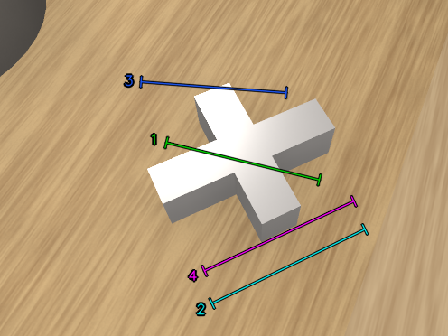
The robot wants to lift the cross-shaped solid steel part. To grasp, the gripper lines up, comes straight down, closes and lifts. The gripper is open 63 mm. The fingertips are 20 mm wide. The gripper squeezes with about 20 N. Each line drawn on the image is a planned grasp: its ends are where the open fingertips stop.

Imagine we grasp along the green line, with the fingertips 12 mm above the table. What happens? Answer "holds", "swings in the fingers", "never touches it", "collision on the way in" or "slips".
holds
